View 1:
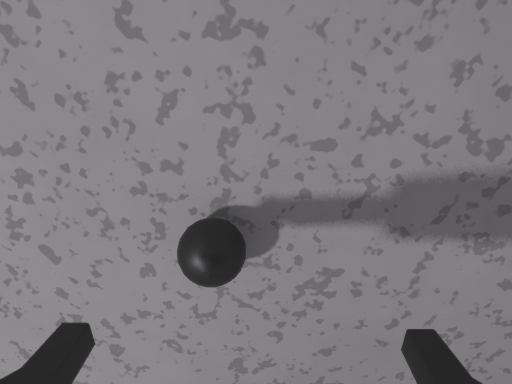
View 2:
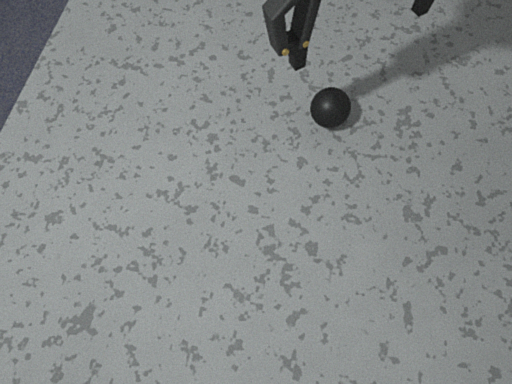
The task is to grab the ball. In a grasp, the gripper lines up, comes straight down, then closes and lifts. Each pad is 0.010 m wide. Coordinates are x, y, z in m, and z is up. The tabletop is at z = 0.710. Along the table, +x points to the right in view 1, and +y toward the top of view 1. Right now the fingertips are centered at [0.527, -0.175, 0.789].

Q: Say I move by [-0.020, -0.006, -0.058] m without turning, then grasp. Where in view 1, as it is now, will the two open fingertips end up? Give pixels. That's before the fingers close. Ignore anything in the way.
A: [114, 246] and [311, 249]

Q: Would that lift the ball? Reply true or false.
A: true
